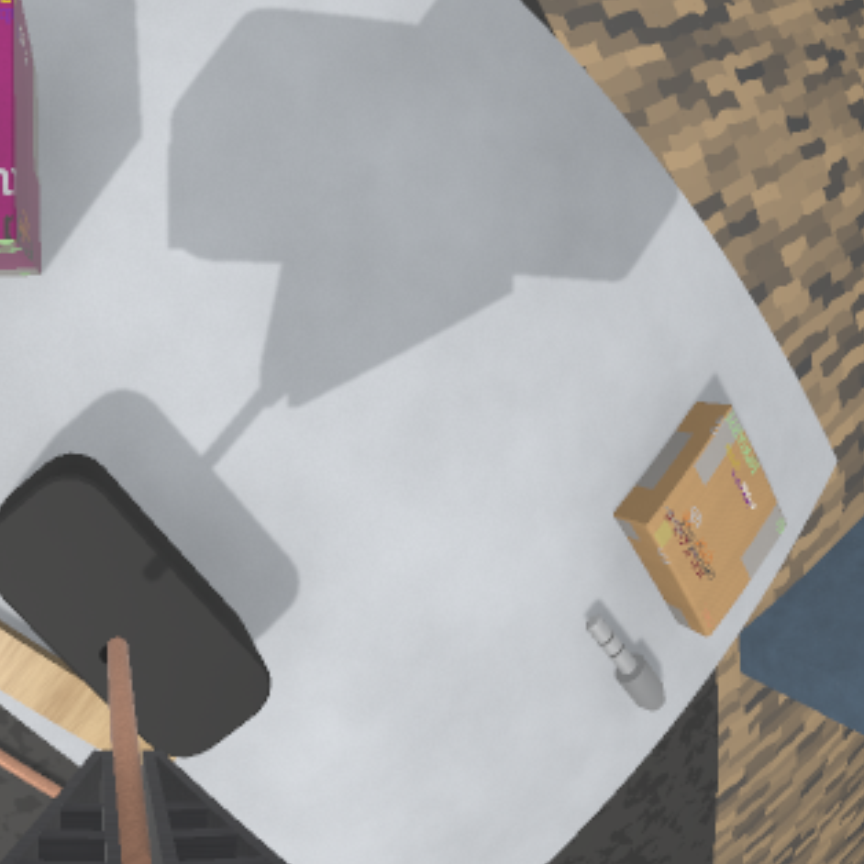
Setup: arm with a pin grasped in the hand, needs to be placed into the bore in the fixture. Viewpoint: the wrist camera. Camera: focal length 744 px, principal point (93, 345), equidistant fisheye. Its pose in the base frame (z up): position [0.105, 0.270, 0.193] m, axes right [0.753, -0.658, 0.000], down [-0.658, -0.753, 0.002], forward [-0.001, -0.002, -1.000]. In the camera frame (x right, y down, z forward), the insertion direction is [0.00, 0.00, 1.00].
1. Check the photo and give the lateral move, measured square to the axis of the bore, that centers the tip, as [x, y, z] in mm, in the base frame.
[-7.4, -7.4, 0.0]
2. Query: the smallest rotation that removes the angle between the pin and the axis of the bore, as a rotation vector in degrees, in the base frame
[0, 0, 0]
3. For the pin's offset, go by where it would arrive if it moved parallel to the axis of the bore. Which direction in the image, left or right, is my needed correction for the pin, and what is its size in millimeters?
Left, 1.4 mm
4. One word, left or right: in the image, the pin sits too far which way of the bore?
right
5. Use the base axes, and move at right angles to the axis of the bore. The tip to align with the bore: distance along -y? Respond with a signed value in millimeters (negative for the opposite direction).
7.4
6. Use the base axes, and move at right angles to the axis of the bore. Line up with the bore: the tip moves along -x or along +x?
-x
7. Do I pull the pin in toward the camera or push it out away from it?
Push it out away from the camera, 10.3 mm.
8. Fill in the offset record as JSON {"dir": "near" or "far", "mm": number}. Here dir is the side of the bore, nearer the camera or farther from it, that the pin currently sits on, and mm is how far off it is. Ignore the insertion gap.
{"dir": "near", "mm": 10.3}
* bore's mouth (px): (111, 654)
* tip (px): (117, 646)
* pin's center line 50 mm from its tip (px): (127, 783)
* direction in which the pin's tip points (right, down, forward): [0.00, 0.00, 1.00]
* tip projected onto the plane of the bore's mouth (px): (114, 613)
